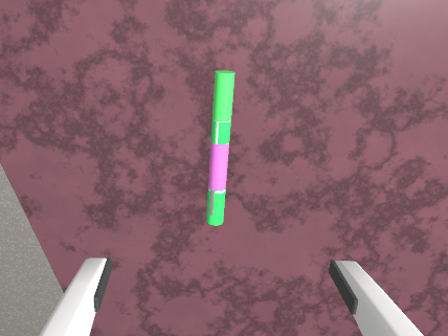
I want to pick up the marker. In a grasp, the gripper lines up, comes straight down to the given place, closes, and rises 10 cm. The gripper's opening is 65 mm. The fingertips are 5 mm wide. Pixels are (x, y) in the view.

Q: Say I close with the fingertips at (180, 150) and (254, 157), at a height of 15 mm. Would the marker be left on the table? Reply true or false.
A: true
